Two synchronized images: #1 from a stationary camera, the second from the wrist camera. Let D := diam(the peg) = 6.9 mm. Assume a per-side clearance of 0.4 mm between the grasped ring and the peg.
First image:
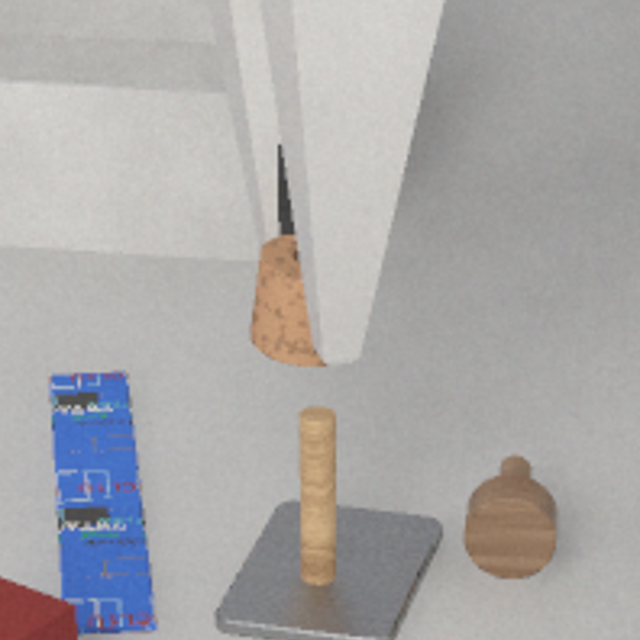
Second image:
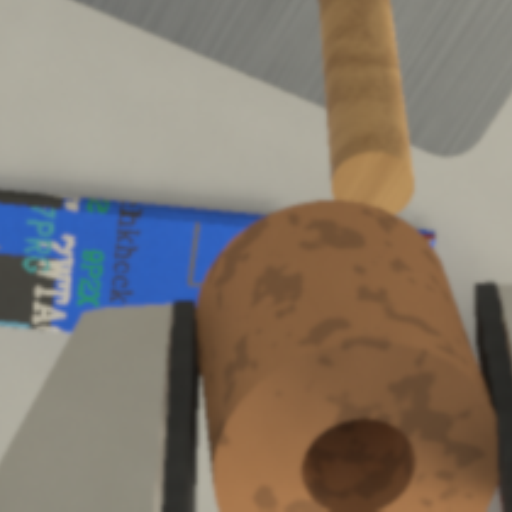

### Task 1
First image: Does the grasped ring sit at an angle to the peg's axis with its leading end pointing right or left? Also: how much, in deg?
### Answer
7° left
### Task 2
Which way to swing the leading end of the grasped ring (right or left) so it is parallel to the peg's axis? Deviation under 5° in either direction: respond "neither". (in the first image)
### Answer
Right
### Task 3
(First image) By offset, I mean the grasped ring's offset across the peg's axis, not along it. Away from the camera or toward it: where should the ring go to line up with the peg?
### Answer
Toward it
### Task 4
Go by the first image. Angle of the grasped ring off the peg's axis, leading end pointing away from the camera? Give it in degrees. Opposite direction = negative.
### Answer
+4
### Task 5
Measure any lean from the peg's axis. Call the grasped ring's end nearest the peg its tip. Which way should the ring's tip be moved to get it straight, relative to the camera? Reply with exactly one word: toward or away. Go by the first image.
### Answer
toward
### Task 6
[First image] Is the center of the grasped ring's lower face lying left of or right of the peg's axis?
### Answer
Left
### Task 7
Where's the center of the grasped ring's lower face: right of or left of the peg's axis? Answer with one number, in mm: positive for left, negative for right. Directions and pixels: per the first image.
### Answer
+2.8
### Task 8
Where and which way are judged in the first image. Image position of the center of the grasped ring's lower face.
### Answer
[301, 342]
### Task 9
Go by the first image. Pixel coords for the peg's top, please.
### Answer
[317, 414]
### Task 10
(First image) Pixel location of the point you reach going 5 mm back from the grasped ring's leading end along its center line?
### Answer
[304, 319]
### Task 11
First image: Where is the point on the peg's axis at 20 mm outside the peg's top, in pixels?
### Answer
[316, 317]
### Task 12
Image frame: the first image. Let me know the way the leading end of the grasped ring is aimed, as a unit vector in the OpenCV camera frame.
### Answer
[-0.08, 0.91, 0.42]
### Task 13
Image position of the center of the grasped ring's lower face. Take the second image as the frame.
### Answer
[323, 311]
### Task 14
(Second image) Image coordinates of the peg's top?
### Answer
[373, 186]
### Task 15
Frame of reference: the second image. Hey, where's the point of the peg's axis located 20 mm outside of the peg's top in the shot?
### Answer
[390, 355]
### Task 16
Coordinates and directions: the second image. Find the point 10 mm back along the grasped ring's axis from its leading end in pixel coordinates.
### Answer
[341, 393]
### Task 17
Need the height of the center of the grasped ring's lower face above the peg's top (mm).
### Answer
13.0
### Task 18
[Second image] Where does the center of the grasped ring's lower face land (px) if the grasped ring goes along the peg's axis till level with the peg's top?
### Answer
[317, 205]
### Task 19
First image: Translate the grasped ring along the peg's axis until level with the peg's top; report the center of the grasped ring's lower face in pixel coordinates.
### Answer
[302, 405]
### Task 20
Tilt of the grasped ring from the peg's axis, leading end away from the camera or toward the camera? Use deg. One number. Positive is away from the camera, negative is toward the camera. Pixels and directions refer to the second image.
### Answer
+6
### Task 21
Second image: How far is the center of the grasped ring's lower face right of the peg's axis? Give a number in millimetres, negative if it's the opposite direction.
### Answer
-4.7
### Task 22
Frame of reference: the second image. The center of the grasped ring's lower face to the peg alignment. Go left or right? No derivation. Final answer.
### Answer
Right
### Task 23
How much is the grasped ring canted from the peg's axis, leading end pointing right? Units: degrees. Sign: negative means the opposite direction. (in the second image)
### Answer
-6
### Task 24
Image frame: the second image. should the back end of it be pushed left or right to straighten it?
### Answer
left
